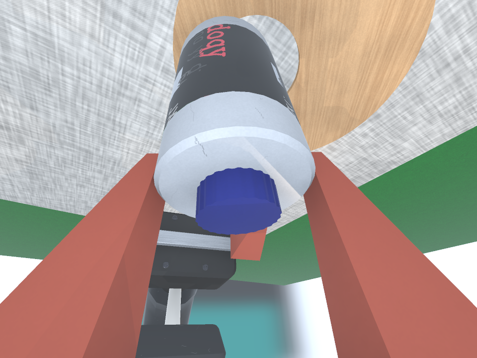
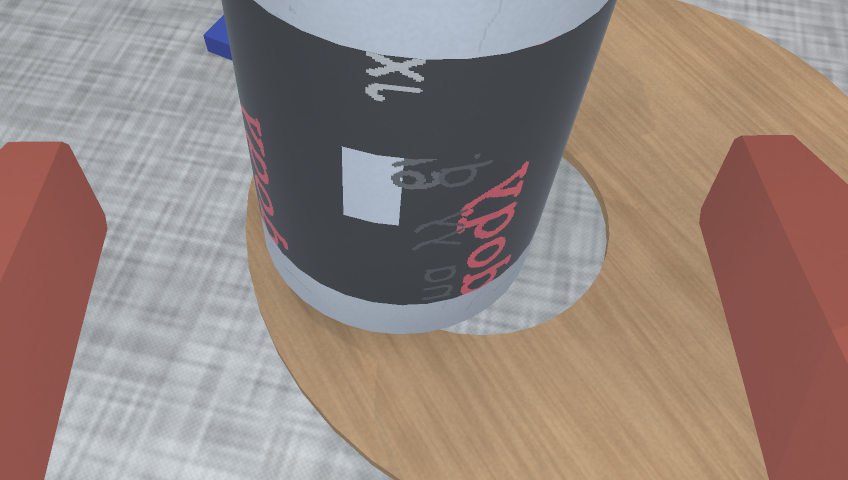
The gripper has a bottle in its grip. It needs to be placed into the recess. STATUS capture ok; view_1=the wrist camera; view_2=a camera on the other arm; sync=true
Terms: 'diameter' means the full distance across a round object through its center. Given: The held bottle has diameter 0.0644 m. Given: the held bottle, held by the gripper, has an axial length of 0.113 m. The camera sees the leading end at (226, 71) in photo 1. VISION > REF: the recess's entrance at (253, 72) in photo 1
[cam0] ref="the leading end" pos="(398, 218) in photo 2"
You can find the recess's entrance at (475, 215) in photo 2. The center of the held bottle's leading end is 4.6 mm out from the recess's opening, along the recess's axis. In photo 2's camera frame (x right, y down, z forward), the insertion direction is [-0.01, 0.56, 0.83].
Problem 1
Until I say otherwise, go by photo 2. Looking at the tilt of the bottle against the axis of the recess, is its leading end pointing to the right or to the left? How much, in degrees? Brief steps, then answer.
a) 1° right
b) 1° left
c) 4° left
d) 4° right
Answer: Leading end at (398, 218)
50 mm back along its center line: (410, 64)
If it were straight, that would be at (394, 62)
The difference has a component of 16.6 px to the right
At about 5.32 px/mm, that's 16.6 / 5.32 = 3.1 mm
Its tail end leans asin(3.1 / 50) = 4° that way, so its leading end points to the left
So: c
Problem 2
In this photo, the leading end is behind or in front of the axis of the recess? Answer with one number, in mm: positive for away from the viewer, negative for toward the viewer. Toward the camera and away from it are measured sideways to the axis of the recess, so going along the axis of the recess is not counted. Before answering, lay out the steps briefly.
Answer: Photo 2: leading end at (398, 218), recess at (475, 215)
Photo 1: leading end at (226, 71), recess at (253, 72)
Let g be the gap along the axis, d the offset away from photo 2's camera, and s the offset to the right in photo 2
s ≈ -19.0 mm
In photo 2 it looks -2.8 mm out along the axis: 0.59 g + 0.8 d + 0.07 s = -2.8
In photo 1 it looks -4.0 mm out along the axis: 0.42 g - 0.74 d + 0.52 s = -4.0
Solving: g = 4.7 mm, d = -5.3 mm
So: -5.3
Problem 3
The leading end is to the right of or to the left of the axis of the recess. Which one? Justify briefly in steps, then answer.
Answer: Leading end at (398, 218), recess at (475, 215)
Gap along the axis ≈ 4.6 mm
Pushed straight in, it lands at (398, 229)
Its miss has a component of 75.9 px to the left
Scale that way ≈ 4.0 px/mm
Offset = 75.9 / 4.0 = 19.0 mm
So: left
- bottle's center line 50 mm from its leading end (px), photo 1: (230, 115)
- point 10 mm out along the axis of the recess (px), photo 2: (478, 191)
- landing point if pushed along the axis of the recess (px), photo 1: (226, 68)
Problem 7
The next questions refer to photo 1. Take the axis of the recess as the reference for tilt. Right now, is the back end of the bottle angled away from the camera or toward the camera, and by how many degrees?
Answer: Away from the camera, 2 degrees
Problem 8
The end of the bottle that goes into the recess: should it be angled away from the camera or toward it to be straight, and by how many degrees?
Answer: Away from the camera, 2°
